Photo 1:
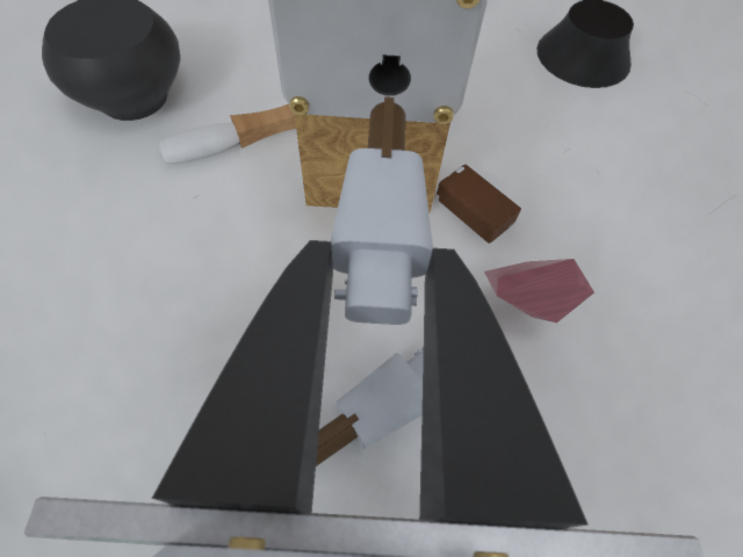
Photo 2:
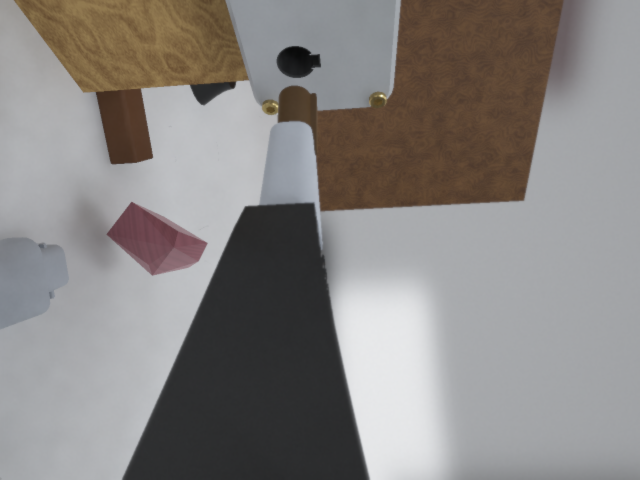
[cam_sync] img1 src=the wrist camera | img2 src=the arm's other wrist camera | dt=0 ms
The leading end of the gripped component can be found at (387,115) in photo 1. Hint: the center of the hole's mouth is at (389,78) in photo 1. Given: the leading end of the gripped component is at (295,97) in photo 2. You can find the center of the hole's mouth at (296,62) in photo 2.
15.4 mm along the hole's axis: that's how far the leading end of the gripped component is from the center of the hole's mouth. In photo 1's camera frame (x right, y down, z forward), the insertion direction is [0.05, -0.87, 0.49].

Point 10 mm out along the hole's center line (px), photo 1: (388,102)
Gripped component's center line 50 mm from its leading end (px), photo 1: (380,267)
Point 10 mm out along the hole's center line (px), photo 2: (295,84)
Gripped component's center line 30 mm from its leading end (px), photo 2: (293,177)
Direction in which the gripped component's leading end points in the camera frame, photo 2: [-0.01, -0.89, 0.46]
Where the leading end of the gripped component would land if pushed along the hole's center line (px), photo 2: (296,62)
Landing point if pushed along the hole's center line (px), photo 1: (389,78)
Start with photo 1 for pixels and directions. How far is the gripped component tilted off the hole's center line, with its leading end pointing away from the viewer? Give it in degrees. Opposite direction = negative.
0
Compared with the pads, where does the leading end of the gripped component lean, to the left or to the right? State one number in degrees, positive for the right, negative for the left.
0
